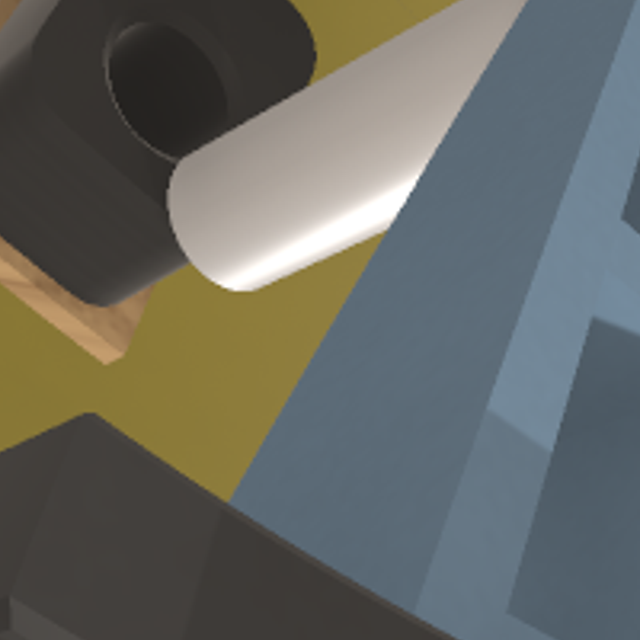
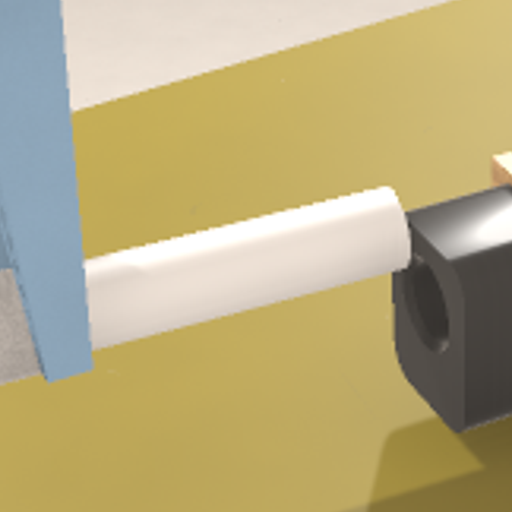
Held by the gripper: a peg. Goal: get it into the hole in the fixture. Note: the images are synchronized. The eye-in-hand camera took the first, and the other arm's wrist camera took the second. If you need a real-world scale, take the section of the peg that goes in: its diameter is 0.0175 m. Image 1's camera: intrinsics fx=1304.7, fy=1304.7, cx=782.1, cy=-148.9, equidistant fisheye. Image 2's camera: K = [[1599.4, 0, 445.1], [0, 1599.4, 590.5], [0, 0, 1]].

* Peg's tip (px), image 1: (227,219)
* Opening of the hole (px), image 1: (177,84)
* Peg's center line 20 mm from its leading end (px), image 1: (340,161)
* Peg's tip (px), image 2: (393,228)
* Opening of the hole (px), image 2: (425,304)
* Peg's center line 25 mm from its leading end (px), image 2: (284,256)
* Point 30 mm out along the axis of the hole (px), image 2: (296,342)
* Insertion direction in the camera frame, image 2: [0.88, -0.33, 0.34]
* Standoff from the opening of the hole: 0.5 mm
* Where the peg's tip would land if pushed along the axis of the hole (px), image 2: (396,227)
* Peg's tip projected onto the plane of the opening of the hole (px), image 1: (224,221)
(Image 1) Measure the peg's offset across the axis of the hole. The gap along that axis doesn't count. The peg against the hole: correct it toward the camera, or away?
away
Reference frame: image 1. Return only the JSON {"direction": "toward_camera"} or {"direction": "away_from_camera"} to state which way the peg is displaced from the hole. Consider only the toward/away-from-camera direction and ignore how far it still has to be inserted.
{"direction": "toward_camera"}
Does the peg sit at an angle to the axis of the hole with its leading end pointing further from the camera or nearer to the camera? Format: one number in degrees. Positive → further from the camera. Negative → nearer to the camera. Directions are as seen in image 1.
-1
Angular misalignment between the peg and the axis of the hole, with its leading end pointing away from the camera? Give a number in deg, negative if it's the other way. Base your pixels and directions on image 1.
-1
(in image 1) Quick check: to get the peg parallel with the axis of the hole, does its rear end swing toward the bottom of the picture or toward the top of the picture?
Up
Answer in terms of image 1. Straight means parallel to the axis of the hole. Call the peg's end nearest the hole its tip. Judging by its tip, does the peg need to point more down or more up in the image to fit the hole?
down
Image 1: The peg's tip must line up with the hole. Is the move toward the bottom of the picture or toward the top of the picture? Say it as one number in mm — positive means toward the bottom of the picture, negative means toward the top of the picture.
-16.5
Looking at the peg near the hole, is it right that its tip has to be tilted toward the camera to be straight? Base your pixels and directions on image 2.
No
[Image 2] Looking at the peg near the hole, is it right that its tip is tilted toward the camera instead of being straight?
Yes
